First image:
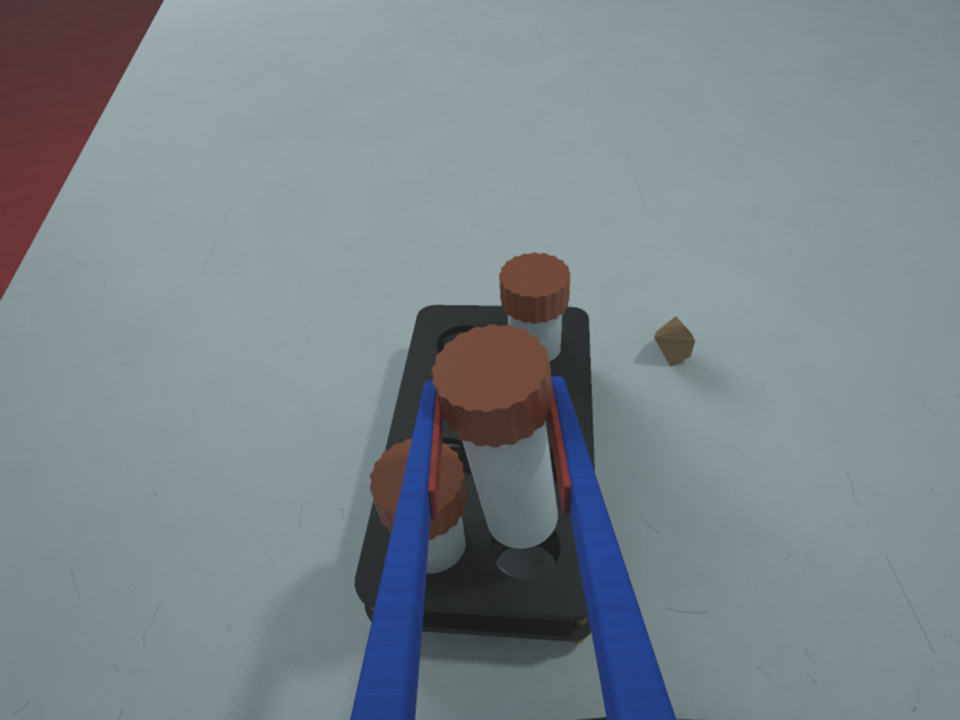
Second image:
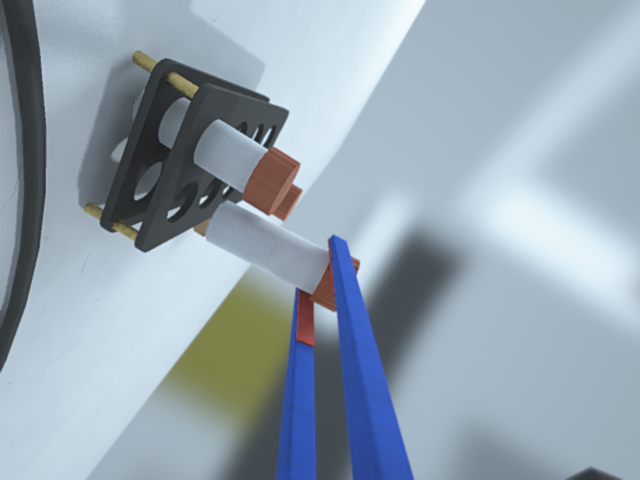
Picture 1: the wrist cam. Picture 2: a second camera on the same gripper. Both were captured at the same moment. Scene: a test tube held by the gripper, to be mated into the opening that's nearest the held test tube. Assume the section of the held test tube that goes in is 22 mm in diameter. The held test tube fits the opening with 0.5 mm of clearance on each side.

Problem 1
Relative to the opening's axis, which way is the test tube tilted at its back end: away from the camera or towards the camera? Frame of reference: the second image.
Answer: Towards
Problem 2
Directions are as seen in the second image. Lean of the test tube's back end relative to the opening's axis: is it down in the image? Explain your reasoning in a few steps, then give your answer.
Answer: Leading end at (216, 220)
50 mm back along its center line: (310, 267)
If it were straight, that would be at (306, 275)
The difference has a component of 8.4 px up in the image
At about 2.09 px/mm, that's 8.4 / 2.09 = 4.0 mm
Its back end leans asin(4.0 / 50) = 5° that way, so its leading end points down in the image
Final answer: No
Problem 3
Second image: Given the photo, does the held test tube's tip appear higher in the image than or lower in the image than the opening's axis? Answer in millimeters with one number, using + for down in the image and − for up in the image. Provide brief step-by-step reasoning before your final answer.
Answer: Leading end at (216, 220), opening at (183, 202)
Gap along the axis ≈ 17.6 mm
Pushed straight in, it lands at (184, 200)
Its miss has a component of 2.0 px up in the image
Scale that way ≈ 2.12 px/mm
Offset = 2.0 / 2.12 = 0.9 mm
Final answer: -0.9
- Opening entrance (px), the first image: (525, 545)
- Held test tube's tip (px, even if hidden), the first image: (522, 517)
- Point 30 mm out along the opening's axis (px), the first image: (524, 496)
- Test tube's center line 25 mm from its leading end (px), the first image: (512, 472)
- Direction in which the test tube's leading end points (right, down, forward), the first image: [0.15, 0.68, 0.71]
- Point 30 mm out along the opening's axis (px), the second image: (238, 235)
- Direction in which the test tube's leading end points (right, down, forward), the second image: [-0.89, -0.45, -0.01]
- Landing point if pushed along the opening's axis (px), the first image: (523, 544)
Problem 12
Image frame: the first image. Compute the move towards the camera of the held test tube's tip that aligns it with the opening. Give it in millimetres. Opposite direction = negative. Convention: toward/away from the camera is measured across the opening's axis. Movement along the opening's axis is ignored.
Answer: 0.5
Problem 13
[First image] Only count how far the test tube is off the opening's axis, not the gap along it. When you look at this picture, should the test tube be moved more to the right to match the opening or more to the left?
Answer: right
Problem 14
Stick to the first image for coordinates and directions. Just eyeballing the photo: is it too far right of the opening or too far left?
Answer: It's too far left.
